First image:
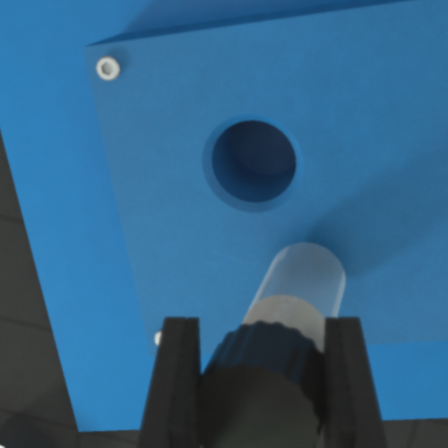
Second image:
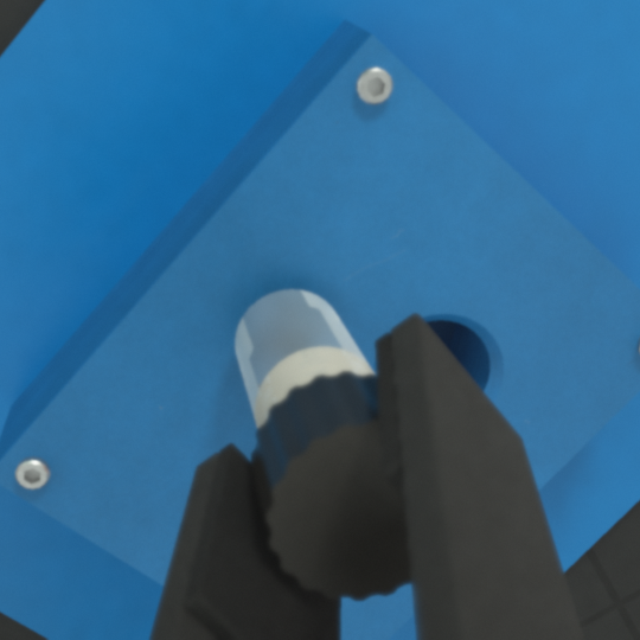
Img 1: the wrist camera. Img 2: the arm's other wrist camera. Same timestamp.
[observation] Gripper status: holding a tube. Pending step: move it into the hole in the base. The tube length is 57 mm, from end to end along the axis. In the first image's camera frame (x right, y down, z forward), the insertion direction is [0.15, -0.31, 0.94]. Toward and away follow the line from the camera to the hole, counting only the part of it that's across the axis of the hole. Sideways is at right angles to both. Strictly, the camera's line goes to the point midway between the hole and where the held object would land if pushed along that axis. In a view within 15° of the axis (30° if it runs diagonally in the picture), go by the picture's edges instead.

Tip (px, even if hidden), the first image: [308, 275]
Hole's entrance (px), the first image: [252, 164]
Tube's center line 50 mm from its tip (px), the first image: [261, 399]
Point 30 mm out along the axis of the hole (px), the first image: [227, 207]
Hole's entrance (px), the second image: [438, 377]
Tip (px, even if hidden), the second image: [288, 339]
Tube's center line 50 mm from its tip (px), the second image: [353, 483]
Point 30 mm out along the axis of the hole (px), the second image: [488, 463]
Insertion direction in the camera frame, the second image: [-0.15, -0.35, 0.93]
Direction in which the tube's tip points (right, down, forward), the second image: [-0.20, -0.30, 0.93]
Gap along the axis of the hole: 4.6 mm
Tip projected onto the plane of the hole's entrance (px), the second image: [285, 328]
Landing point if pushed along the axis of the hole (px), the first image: [309, 267]
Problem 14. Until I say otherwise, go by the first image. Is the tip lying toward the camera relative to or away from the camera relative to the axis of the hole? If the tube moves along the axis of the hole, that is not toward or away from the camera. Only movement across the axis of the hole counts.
Away
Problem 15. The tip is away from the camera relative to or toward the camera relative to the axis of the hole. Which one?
Away
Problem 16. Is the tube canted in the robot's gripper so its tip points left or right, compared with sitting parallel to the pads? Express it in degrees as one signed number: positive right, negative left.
13
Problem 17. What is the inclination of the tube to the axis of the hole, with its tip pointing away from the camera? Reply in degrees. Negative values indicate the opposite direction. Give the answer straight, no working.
-2
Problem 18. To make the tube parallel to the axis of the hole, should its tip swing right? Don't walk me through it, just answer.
No
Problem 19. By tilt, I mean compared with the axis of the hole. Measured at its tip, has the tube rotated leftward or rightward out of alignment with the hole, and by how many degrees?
Rightward, 4°
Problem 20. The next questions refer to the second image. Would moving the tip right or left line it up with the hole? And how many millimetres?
Right, 20.7 mm
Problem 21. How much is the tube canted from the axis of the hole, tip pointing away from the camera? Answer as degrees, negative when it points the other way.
2
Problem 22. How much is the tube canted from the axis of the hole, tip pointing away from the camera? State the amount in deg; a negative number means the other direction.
2
